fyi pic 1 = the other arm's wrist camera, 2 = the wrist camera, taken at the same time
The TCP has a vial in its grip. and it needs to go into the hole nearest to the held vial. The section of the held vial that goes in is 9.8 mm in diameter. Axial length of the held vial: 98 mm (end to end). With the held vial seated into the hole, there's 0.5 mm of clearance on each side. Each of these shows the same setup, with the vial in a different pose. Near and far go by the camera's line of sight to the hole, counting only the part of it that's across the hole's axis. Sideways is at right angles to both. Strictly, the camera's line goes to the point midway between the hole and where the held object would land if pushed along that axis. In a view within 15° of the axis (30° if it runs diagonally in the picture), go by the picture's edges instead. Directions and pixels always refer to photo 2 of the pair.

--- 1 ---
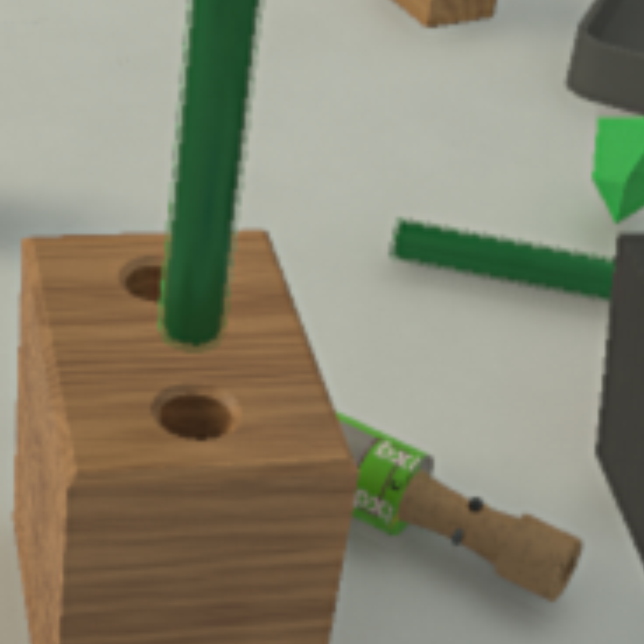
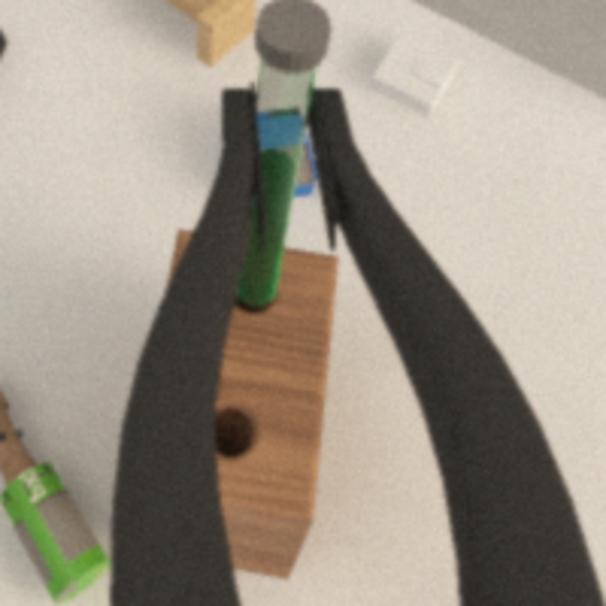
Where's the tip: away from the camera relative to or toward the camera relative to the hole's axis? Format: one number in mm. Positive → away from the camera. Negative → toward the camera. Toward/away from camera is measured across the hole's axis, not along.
-4
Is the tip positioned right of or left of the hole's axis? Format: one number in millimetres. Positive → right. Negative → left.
+1
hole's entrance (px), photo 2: (251,290)

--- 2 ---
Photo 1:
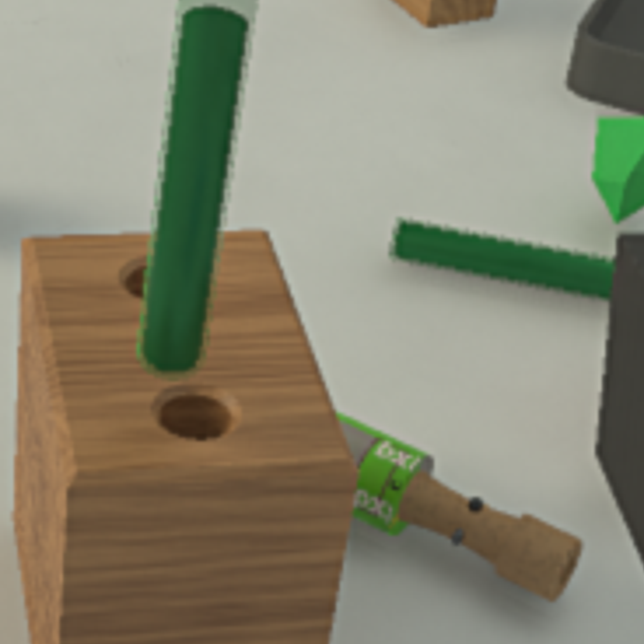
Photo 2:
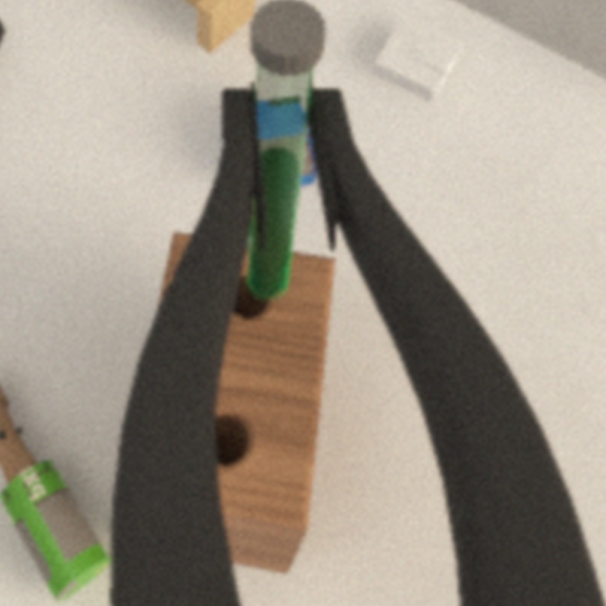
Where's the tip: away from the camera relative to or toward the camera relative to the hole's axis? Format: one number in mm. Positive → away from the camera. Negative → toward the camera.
0
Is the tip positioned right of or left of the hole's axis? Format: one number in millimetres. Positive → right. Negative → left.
+5
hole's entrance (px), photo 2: (247,294)

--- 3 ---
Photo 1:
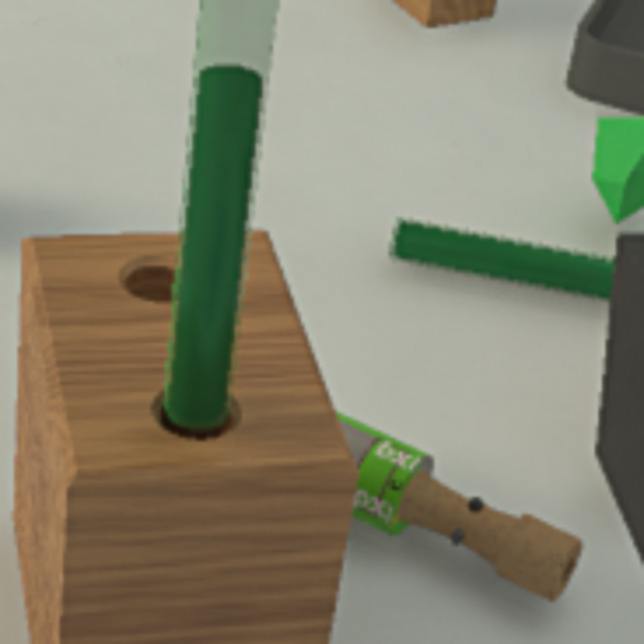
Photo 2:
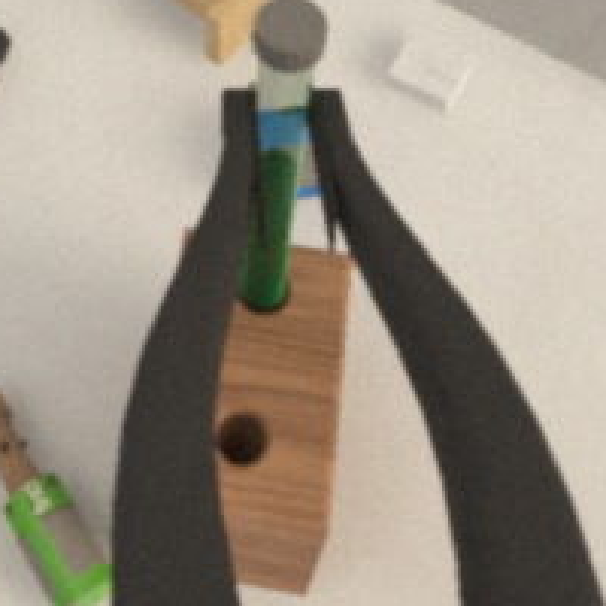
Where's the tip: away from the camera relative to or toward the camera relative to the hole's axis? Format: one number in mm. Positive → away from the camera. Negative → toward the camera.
0
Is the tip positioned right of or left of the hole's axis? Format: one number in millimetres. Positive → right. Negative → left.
0
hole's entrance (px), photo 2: (262,290)

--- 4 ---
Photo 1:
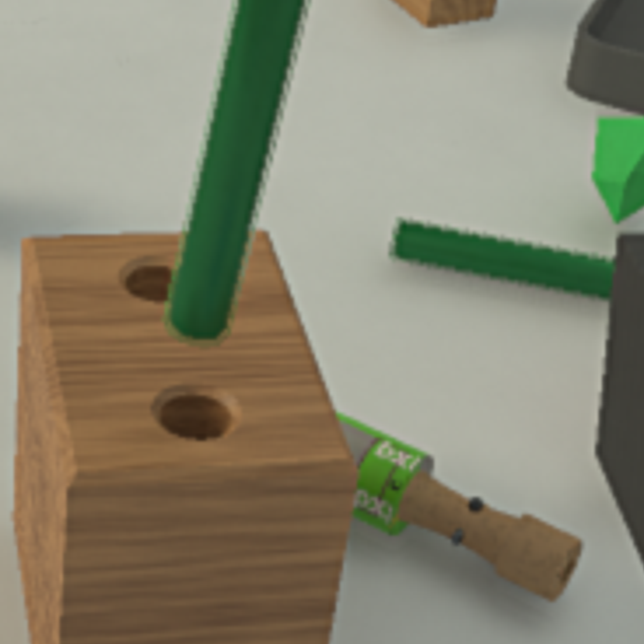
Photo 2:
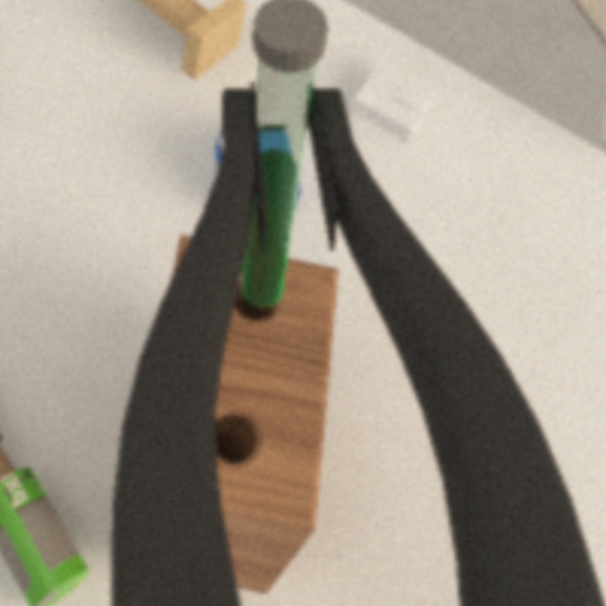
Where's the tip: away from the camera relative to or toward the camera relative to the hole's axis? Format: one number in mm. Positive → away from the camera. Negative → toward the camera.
-3
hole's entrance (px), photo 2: (254,297)

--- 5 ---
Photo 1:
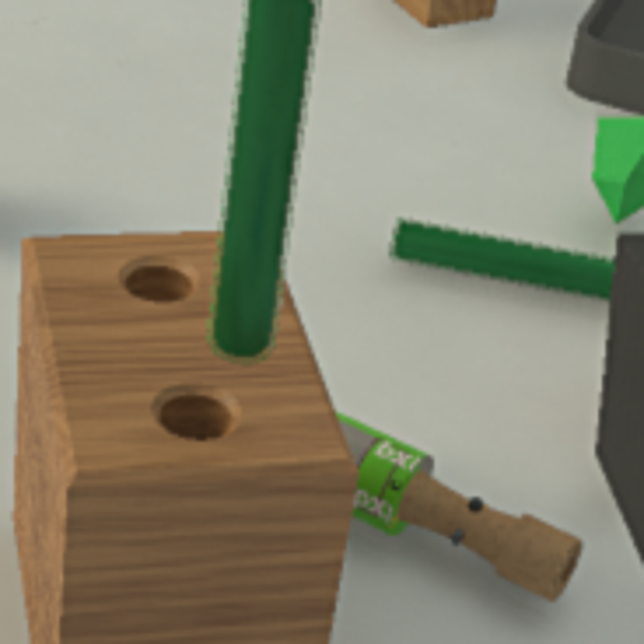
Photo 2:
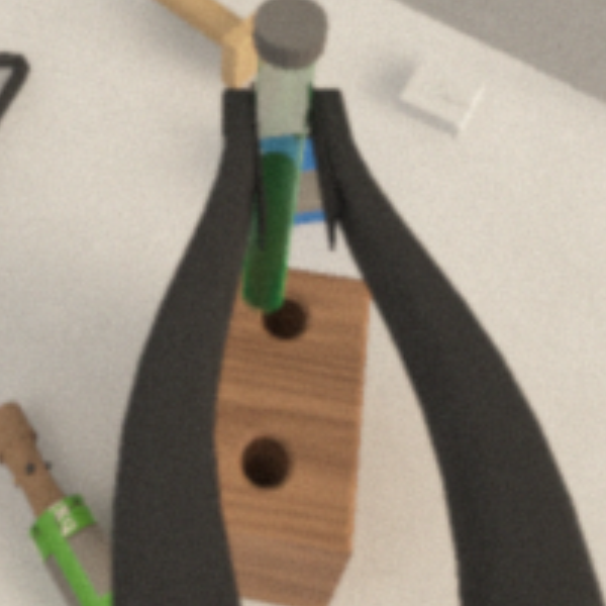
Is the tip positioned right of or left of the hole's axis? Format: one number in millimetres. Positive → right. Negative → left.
-6
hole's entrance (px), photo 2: (283,315)
